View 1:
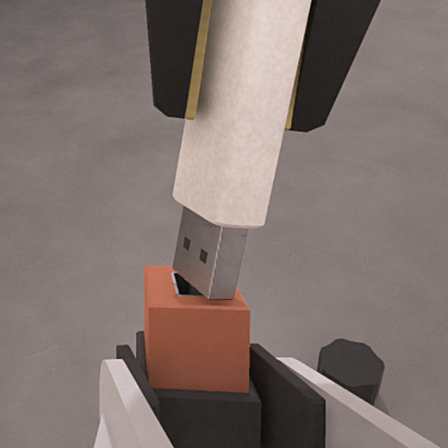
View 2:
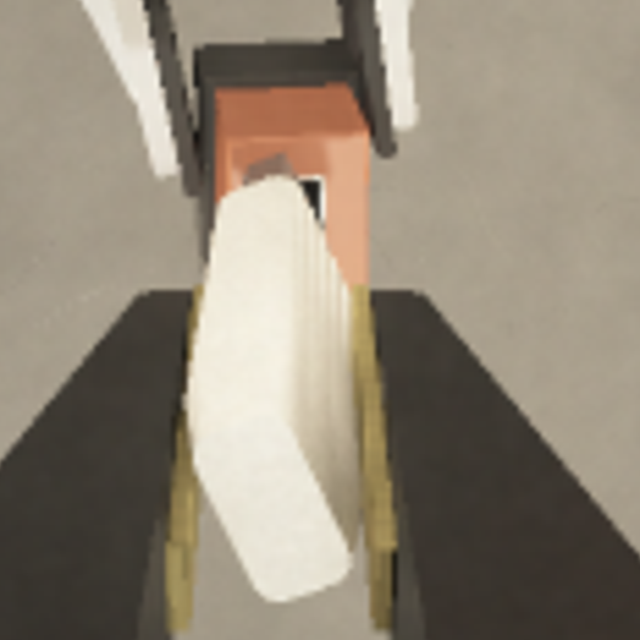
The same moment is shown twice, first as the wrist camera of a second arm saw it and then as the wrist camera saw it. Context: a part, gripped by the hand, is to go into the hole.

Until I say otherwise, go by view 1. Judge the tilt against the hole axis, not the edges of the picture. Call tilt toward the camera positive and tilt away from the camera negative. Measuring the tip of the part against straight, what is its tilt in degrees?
-3.9°

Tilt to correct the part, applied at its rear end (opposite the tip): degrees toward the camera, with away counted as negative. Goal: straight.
-3.9°

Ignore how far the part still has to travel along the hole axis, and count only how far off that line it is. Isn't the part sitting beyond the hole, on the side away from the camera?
No

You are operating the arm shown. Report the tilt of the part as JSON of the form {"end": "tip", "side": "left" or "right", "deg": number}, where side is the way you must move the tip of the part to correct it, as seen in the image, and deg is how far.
{"end": "tip", "side": "right", "deg": 9.2}

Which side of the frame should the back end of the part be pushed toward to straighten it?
Left

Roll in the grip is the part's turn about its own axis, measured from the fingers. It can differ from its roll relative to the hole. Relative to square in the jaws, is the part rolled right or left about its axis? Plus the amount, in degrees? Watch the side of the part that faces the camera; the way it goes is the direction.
right, 23.4°

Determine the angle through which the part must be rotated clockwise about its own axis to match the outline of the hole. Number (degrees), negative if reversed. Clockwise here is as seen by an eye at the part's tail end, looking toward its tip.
+23.1

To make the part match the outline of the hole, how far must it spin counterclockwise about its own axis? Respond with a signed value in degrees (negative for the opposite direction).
-23.1
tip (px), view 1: [201, 283]
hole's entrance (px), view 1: [191, 283]
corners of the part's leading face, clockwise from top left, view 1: [171, 268], [195, 269], [234, 300], [208, 300]
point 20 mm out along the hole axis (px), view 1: [192, 163]
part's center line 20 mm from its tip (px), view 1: [224, 161]
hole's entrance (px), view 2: [298, 234]
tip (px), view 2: [288, 208]
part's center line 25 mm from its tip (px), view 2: [282, 320]
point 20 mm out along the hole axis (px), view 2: [328, 338]
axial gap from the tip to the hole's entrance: 0.11 cm
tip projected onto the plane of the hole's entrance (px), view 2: [286, 203]
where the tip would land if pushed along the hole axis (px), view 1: [201, 290]
